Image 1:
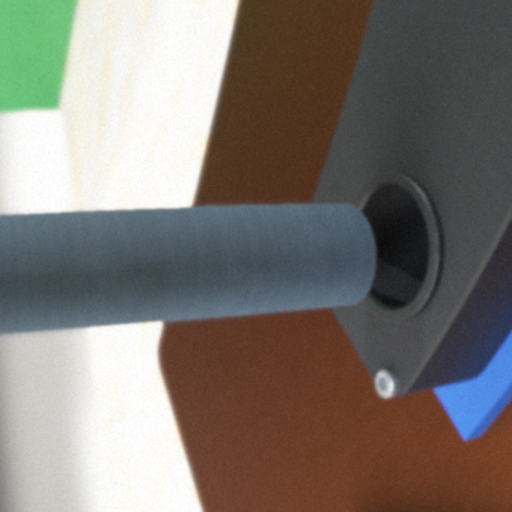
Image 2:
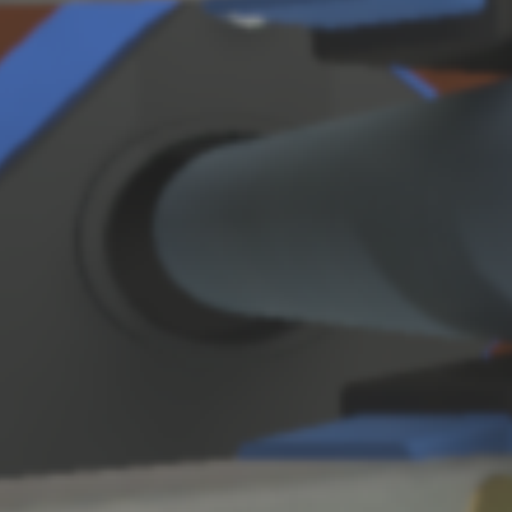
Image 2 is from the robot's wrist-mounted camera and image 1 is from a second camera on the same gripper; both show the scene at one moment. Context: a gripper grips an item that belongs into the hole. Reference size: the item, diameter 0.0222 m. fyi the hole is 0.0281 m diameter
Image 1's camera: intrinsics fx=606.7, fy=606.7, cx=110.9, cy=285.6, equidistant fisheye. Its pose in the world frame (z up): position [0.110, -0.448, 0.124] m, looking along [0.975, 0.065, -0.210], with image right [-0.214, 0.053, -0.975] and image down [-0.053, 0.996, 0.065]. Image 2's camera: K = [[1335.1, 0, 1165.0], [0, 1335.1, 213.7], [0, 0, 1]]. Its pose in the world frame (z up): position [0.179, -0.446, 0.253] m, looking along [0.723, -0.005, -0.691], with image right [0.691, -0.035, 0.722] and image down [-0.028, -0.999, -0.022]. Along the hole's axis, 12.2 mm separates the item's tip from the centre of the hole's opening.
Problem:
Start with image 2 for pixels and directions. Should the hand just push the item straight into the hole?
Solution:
Yes. It's lined up and straight, so slide it straight in.
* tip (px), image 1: (346, 254)
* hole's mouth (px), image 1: (387, 246)
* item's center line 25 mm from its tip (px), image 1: (244, 259)
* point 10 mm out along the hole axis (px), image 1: (353, 248)
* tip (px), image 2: (259, 228)
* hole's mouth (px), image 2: (238, 238)
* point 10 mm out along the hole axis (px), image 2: (256, 237)
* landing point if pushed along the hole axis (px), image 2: (236, 229)
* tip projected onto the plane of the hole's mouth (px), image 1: (388, 252)
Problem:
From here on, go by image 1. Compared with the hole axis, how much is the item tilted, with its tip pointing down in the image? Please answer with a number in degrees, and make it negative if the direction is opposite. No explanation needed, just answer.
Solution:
0
